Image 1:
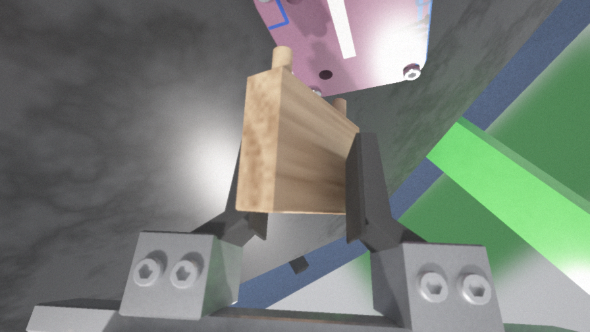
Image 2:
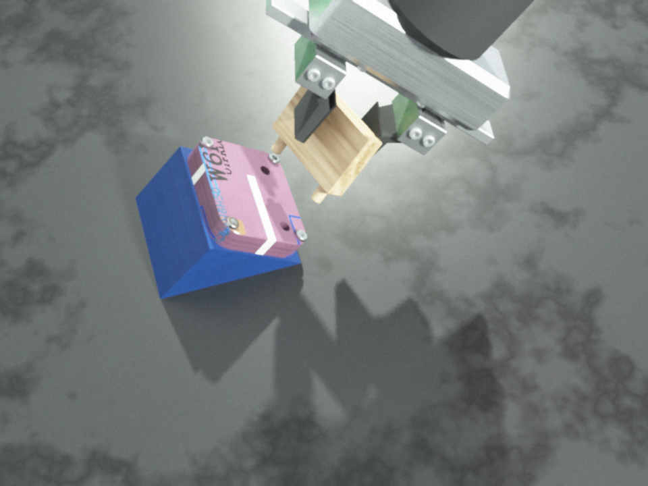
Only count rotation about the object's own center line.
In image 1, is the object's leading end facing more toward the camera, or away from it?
away
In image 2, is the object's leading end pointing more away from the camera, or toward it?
away
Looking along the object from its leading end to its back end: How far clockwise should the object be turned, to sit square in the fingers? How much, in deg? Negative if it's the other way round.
-31
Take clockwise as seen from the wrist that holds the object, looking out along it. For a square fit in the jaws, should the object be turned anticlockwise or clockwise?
clockwise
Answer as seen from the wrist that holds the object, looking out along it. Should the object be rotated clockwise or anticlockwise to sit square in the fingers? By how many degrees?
31° clockwise
